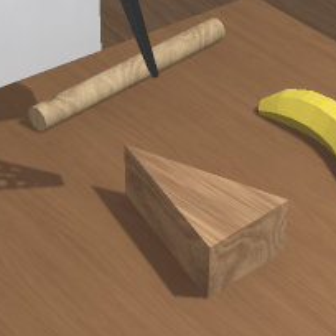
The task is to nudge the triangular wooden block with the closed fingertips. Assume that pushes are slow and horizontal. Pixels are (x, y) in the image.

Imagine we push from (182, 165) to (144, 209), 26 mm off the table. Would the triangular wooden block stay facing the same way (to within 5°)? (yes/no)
no
